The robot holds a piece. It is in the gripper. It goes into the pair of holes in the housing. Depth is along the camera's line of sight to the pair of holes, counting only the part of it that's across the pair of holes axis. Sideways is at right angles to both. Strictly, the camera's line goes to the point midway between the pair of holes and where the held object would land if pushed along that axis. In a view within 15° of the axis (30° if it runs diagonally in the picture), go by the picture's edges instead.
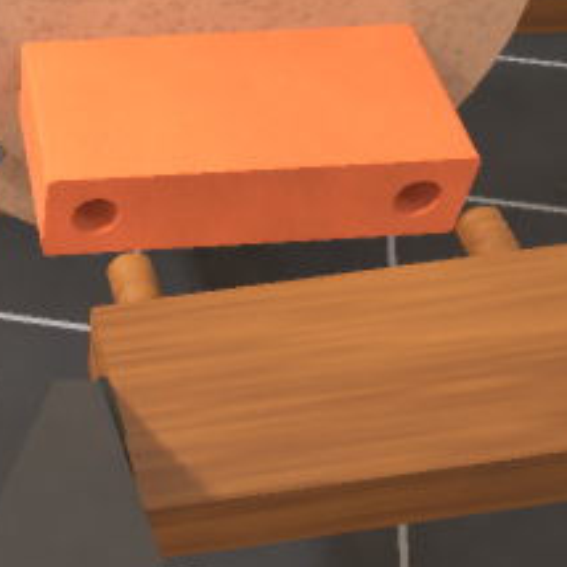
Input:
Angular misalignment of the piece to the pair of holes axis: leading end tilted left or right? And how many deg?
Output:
3° left
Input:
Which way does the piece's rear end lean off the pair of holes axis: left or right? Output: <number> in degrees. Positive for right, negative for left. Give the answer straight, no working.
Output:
3
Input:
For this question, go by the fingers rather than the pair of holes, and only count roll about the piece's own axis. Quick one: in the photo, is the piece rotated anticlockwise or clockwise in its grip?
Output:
It's rotated anticlockwise in its grip.
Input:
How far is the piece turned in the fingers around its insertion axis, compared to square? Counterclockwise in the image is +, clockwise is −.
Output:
3°
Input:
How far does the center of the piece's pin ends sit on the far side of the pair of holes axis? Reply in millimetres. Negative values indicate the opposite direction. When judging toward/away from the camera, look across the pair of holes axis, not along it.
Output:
-6
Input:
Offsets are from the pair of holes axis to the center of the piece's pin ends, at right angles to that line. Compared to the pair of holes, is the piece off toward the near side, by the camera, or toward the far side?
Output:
Toward the near side, 6 mm.
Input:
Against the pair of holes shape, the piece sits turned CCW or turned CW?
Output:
CCW
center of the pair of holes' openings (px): (257, 207)
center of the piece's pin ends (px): (302, 241)
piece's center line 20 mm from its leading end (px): (356, 366)
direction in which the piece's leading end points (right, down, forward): [-0.13, -0.76, 0.64]
